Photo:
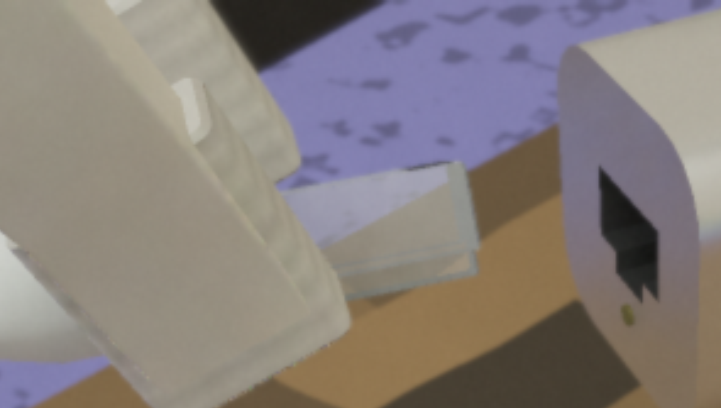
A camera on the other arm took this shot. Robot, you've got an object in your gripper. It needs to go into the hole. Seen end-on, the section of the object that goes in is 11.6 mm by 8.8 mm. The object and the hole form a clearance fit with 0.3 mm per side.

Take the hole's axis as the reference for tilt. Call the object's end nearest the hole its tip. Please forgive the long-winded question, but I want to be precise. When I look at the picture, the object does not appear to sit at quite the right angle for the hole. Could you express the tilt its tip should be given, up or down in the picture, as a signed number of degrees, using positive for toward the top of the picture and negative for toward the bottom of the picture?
+4°
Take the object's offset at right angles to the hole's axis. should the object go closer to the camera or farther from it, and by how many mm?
farther from the camera, 6.5 mm
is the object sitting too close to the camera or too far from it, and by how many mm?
too close to the camera, 6.5 mm
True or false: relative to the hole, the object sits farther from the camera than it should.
False
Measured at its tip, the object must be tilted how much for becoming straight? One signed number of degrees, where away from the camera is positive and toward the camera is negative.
+7°
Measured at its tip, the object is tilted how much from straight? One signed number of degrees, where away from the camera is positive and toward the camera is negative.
-7°
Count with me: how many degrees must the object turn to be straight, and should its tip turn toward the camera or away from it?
7 degrees, away from the camera.
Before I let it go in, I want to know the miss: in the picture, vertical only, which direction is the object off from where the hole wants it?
Up
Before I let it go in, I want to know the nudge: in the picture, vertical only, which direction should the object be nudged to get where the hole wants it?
Down
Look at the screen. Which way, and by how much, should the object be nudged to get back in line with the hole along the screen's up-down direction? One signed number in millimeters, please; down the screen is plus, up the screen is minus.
+5.9 mm
